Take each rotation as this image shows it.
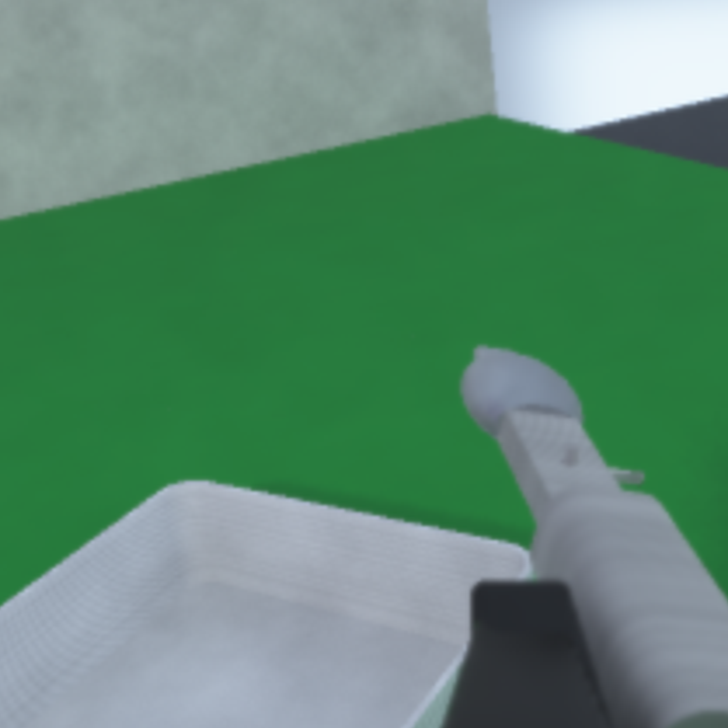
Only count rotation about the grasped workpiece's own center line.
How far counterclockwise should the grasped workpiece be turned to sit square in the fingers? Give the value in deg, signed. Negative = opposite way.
+12
